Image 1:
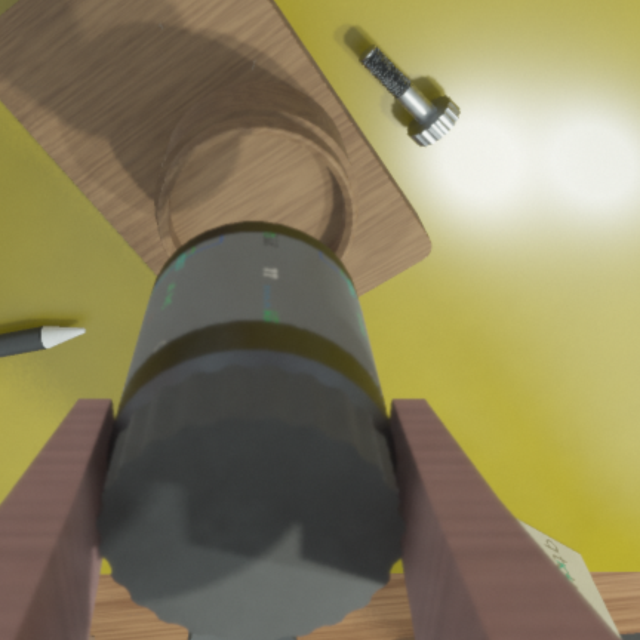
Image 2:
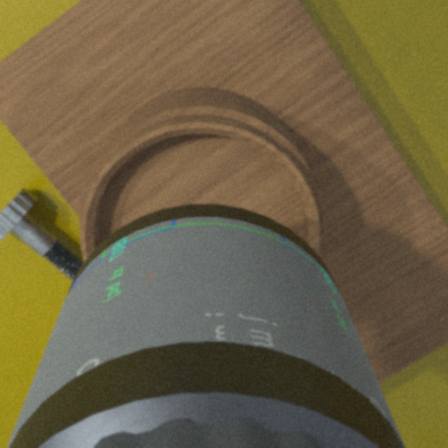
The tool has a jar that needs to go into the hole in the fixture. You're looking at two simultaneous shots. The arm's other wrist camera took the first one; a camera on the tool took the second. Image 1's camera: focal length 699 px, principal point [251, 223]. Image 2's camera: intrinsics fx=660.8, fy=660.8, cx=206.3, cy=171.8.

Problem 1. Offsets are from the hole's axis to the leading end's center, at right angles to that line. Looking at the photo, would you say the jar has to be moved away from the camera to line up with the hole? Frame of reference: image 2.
Yes

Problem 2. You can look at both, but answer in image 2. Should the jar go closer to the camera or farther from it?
Farther

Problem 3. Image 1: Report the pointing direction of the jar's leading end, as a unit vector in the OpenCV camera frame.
[0.01, -0.41, 0.91]

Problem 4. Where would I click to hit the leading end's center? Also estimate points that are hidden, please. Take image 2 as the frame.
[203, 329]

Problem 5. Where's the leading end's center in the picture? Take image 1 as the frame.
[254, 312]

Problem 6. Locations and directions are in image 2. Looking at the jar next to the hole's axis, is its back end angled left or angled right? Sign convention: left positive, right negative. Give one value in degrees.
-1

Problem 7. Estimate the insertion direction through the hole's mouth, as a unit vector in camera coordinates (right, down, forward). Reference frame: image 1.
[0.00, -0.44, 0.90]

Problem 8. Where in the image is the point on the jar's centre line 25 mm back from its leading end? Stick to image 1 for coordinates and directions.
[253, 377]

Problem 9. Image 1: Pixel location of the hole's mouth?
[256, 222]

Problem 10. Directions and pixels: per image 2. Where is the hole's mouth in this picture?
[200, 240]

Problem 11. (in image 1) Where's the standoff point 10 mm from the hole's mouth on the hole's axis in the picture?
[257, 238]

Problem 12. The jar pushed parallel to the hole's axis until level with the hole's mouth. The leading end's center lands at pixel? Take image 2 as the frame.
[204, 235]

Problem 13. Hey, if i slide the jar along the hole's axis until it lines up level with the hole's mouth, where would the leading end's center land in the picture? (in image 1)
[253, 226]

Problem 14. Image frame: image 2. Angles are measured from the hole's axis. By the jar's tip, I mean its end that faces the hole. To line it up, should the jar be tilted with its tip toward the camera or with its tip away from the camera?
Tilt it 2° with its tip away from the camera.

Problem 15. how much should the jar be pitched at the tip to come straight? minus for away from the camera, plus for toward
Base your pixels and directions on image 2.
-2°
